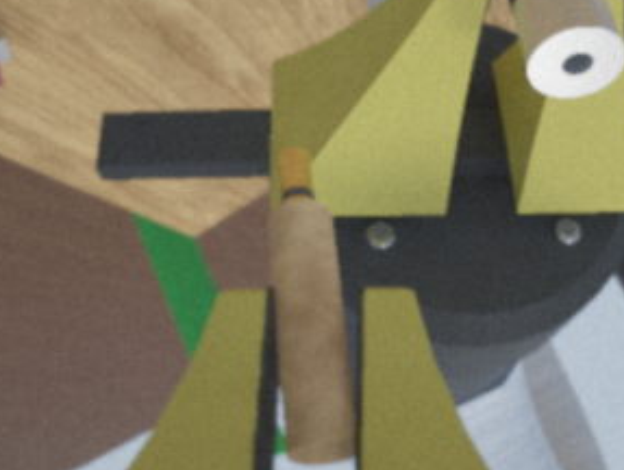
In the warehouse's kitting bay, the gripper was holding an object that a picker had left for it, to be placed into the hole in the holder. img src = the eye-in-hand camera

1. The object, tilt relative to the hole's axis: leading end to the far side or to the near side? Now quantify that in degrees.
3° to the far side
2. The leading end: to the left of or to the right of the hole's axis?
left
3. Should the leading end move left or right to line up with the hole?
right
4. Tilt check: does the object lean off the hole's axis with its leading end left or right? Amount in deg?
4° left
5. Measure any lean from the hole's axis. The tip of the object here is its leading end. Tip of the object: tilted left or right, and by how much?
Left by 4°
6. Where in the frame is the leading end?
(294, 157)
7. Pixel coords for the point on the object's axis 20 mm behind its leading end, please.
(309, 318)
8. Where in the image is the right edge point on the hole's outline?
(594, 61)
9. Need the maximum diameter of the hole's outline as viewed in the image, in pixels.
35
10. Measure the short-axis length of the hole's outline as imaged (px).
23
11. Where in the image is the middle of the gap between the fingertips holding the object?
(319, 304)
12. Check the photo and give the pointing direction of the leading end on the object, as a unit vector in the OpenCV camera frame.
[-0.13, -0.80, 0.59]
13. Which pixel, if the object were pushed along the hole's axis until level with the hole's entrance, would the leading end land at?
(293, 109)
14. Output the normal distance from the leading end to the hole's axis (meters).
0.0328
